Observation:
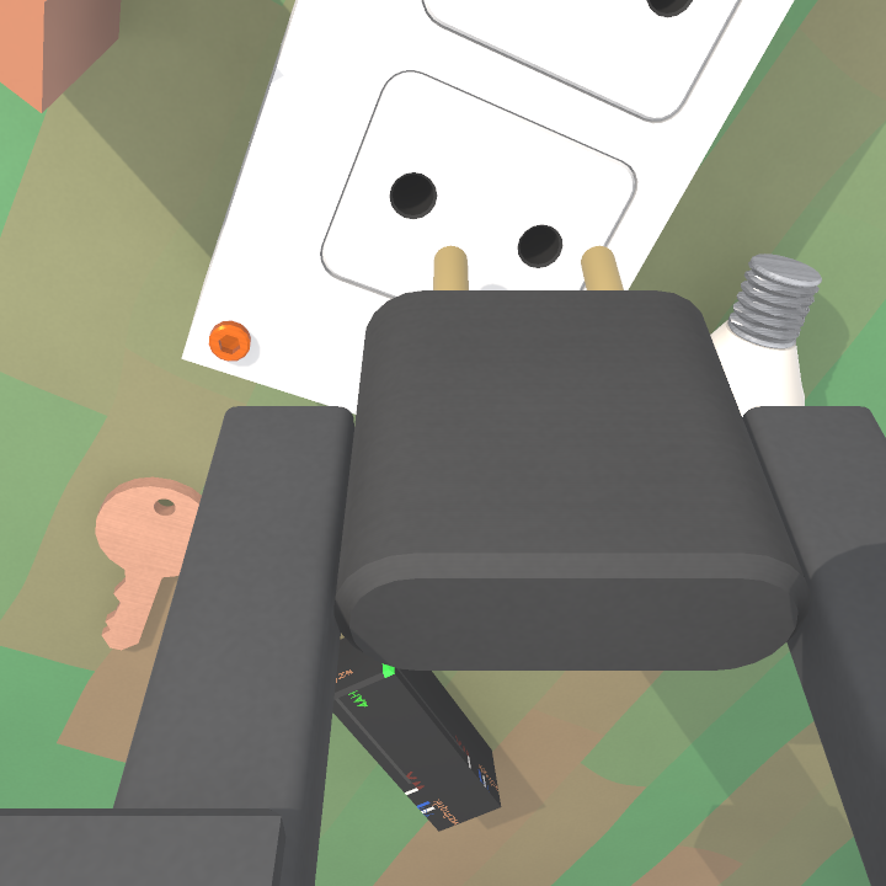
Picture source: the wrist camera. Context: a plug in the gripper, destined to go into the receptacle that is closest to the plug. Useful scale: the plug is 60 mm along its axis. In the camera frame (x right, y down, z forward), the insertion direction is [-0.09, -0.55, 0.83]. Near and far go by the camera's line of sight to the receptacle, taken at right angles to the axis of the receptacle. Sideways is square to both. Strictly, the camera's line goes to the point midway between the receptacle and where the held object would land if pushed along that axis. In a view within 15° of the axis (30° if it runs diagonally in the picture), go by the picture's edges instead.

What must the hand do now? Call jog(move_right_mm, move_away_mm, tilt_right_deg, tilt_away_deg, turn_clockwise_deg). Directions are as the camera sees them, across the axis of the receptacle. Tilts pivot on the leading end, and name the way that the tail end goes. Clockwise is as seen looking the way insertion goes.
jog(-3.8, -4.0, 7, -4, 24)

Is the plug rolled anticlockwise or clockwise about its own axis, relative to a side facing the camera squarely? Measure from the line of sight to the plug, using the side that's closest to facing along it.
clockwise

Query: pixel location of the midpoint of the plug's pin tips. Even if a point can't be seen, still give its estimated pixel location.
[523, 259]

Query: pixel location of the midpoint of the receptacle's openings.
[478, 221]

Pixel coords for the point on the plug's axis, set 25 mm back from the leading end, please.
[538, 372]

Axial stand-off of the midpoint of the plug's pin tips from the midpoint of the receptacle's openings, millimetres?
8.0 mm

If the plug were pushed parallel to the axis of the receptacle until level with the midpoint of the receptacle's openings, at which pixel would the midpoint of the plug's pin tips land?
[514, 236]
